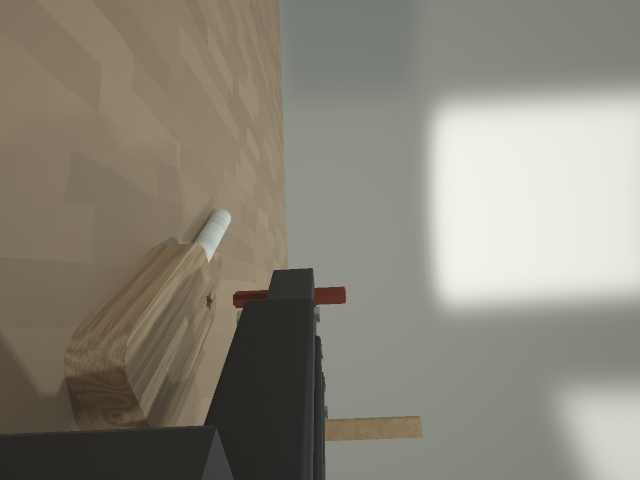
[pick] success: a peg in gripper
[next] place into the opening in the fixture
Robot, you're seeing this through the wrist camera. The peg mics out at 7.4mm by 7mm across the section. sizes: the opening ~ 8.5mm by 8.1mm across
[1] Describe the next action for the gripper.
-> It's lined up and straight, so push it straight in.
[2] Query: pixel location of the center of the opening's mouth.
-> (209, 301)
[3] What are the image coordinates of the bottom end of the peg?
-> (234, 299)
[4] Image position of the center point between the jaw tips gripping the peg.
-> (295, 291)
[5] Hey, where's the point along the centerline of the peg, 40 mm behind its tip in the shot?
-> (325, 295)
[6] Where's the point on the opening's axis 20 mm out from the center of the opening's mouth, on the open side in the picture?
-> (254, 298)
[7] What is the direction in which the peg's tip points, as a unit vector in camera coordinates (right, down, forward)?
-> [-1.00, 0.05, 0.02]
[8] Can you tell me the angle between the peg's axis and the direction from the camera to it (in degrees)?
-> 74°
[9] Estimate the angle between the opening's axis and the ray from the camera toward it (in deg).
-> 70°
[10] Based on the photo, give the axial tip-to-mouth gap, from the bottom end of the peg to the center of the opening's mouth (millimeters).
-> 11 mm
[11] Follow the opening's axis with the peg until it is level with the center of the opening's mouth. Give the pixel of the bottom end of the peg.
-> (209, 301)
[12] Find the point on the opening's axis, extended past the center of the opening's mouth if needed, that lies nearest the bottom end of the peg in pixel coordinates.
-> (234, 299)
